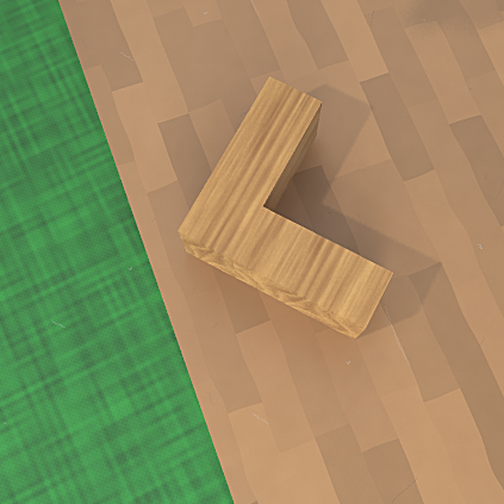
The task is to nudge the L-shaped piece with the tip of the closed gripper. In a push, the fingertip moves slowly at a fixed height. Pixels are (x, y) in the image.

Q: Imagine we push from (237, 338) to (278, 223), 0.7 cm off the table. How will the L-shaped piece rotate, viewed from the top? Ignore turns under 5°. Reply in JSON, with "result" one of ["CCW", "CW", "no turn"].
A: {"result": "no turn"}
